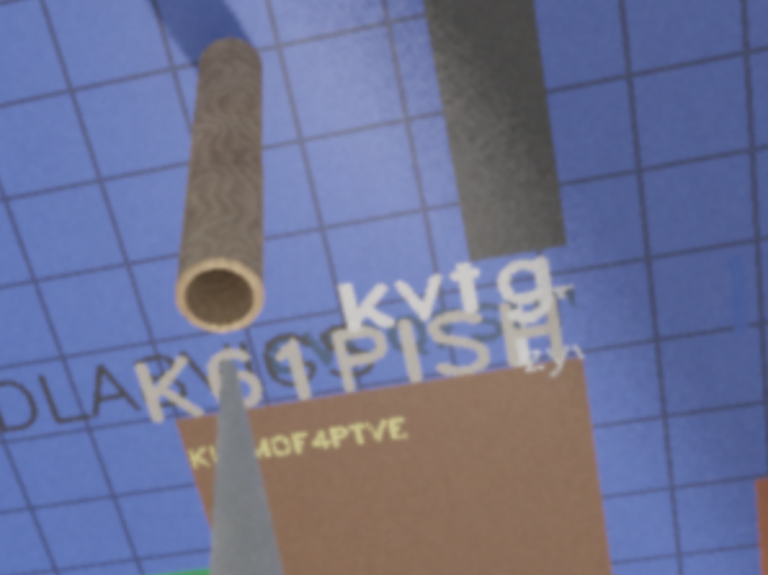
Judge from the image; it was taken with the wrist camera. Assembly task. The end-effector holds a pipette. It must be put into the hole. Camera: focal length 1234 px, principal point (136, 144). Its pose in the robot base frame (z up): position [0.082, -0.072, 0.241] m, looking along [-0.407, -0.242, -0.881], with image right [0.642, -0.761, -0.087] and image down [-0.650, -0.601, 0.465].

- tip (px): (228, 365)
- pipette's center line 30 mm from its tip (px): (243, 536)
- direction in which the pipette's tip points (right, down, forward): [0.03, -0.36, 0.93]
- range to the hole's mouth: 18.9 cm
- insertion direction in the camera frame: [0.09, -0.47, 0.88]
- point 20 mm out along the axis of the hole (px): (215, 380)
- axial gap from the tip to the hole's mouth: 40.3 mm
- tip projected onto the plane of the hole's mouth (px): (234, 192)
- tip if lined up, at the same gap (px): (210, 485)

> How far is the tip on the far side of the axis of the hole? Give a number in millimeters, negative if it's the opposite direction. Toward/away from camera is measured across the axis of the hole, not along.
-18.5

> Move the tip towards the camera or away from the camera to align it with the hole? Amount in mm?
away, 18.5 mm

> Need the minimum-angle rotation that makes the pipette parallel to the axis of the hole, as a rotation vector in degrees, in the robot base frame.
[2, -7, 0]

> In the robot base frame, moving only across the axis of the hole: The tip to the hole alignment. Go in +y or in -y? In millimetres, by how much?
-y, 10.6 mm

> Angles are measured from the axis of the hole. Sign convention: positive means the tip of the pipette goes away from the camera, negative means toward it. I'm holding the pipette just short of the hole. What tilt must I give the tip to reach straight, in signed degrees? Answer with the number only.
-7

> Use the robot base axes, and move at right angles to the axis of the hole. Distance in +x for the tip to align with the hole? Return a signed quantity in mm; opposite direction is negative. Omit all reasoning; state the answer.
-15.2

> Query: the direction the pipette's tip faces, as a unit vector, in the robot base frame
[-0.13, -0.03, -0.99]

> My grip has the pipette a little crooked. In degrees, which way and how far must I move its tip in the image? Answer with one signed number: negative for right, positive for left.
-4°

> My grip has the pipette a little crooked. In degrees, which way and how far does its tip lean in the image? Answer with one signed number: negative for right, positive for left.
4°
